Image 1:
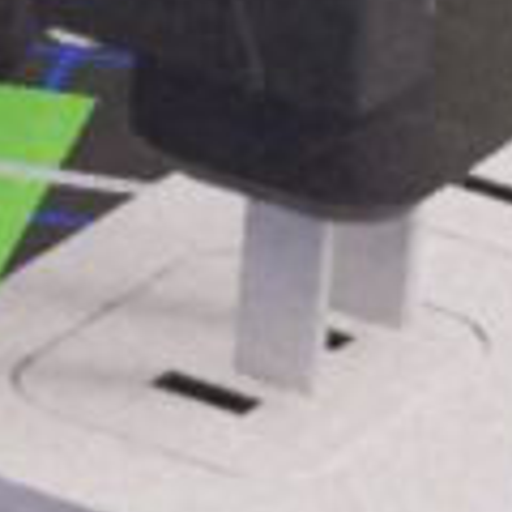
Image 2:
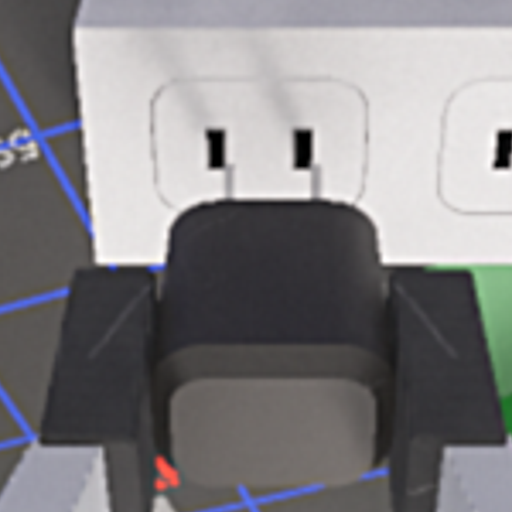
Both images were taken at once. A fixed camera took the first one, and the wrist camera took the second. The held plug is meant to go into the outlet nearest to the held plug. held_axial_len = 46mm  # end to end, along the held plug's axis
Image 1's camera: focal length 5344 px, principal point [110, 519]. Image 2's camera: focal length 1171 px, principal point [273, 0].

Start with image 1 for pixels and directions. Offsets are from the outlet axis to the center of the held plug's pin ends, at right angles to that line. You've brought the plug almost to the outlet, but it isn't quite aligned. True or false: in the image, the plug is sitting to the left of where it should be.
False
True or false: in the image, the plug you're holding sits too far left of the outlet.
False
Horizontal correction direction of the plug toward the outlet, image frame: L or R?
L
